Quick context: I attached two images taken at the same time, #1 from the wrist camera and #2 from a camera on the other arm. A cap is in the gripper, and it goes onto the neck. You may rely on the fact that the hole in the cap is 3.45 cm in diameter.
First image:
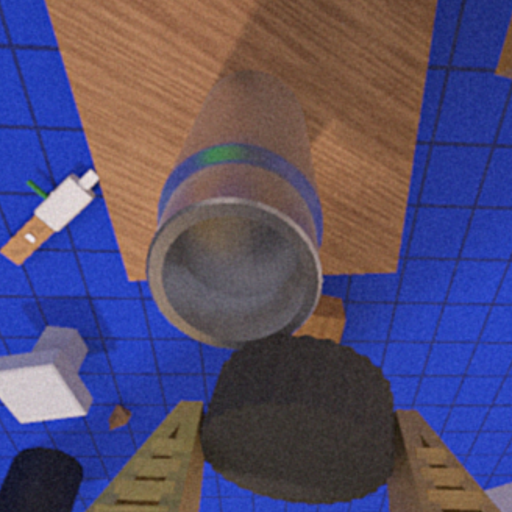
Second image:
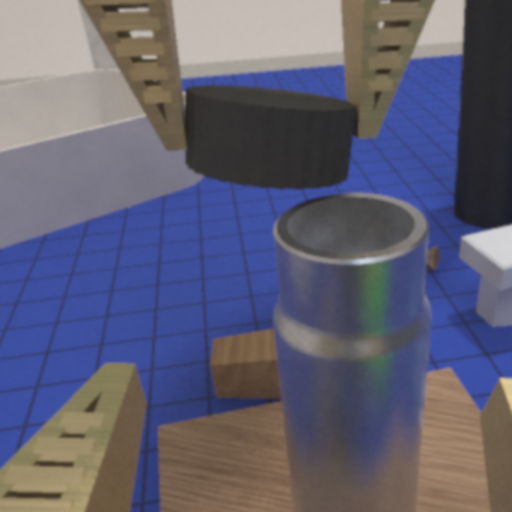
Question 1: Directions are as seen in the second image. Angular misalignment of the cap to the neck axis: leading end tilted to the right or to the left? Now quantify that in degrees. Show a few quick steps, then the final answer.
Leading end at x=268, y=168
10 mm back along its center line: x=270, y=124
If it were straight, that would be at x=264, y=126
The difference has a component of 6.4 px to the right
At about 4.37 px/mm, that's 6.4 / 4.37 = 1.5 mm
Its back end leans asin(1.5 / 10) = 9° that way, so its leading end points to the left
Answer: left, 9°
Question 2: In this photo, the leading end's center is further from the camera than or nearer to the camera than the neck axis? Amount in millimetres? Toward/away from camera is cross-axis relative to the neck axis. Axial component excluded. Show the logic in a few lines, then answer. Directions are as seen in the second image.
The second image: leading end at x=268, y=168, neck at x=350, y=222
The first image: leading end at x=304, y=396, neck at x=235, y=285
Let g be the gap along the axis, d the offset away from the second image's camera, and s the offset to the right in the second image
s ≈ -17.7 mm
In the second image it looks 13.2 mm out along the axis: 0.9 g + 0.44 d + 0.03 s = 13.2
In the first image it looks 21.7 mm out along the axis: 0.53 g + 0.85 d = 21.7
Solving: g = 4.0 mm, d = 23.0 mm
Answer: further, 23.0 mm
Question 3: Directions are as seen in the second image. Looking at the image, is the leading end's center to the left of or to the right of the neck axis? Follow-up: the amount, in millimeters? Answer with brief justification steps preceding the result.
Leading end at x=268, y=168, neck at x=350, y=222
Gap along the axis ≈ 4.1 mm
Pushed straight on, it lands at x=269, y=184
Its miss has a component of 78.5 px to the left
Scale that way ≈ 4.43 px/mm
Offset = 78.5 / 4.43 = 17.7 mm
Answer: left, 17.7 mm
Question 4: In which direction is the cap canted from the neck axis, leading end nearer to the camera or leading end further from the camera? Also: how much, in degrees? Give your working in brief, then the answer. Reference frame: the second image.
Leading end at x=268, y=168
10 mm back along its center line: x=270, y=124
If it were straight, that would be at x=264, y=126
The difference has a component of 2.0 px further from the camera
At about 1.34 px/mm, that's 2.0 / 1.34 = 1.5 mm
Its back end leans asin(1.5 / 10) = 9° that way, so its leading end points nearer to the camera
Answer: nearer, 9°
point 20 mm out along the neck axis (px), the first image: x=226, y=355
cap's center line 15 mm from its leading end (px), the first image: x=295, y=456
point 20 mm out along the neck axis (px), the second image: x=349, y=127
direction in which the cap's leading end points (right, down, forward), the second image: [-0.10, 0.89, 0.44]
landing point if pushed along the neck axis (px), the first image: x=303, y=383
